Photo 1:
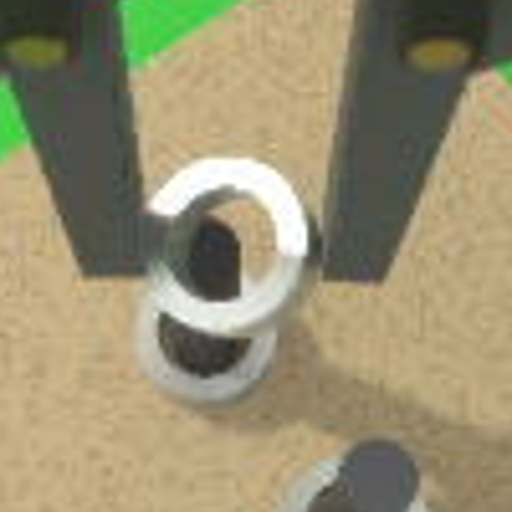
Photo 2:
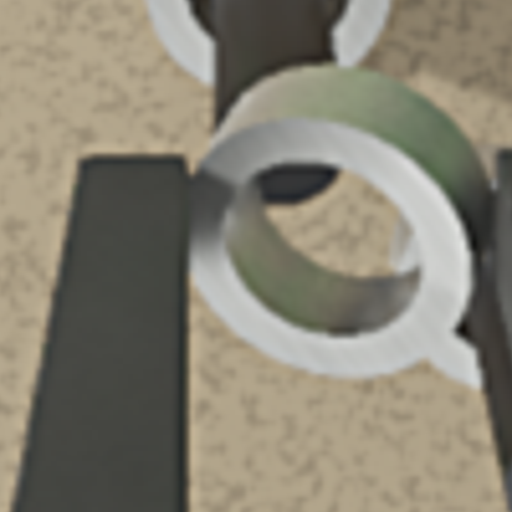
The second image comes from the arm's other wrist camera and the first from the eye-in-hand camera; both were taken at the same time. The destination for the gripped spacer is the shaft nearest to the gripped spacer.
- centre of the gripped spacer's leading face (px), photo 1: [242, 255]
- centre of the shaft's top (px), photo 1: [202, 251]
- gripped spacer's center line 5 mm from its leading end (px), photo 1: [227, 247]
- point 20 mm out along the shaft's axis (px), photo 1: [199, 187]
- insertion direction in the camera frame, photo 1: [0.04, 0.34, 0.94]
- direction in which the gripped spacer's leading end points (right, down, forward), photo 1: [0.38, 0.18, 0.91]
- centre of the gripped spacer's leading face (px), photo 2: [353, 191]
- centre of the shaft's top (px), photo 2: [281, 146]
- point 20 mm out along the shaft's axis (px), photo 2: [291, 278]
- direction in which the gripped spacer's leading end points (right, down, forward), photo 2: [0.32, -0.42, 0.85]
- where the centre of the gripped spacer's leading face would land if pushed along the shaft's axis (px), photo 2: [350, 169]
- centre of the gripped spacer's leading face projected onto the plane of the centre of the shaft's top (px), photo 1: [241, 265]

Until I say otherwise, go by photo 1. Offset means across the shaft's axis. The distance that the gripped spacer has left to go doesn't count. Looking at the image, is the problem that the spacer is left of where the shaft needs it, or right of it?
It's right of it.

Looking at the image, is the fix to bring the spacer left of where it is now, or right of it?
The fix is to bring it left.

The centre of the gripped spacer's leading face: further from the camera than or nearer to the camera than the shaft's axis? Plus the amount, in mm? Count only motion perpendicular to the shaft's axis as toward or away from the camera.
nearer, 1.9 mm

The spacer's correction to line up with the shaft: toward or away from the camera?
Away

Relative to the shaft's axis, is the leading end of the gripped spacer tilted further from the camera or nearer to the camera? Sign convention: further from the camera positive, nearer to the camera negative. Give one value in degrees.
8

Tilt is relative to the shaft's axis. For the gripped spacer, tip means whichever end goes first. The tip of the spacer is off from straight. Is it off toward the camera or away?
away

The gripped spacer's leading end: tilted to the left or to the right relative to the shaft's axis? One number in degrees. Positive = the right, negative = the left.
20

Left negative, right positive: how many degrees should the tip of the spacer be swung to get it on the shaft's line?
-20°

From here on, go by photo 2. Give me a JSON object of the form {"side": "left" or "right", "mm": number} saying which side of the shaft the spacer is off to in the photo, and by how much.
{"side": "right", "mm": 4.5}

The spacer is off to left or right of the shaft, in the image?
Right
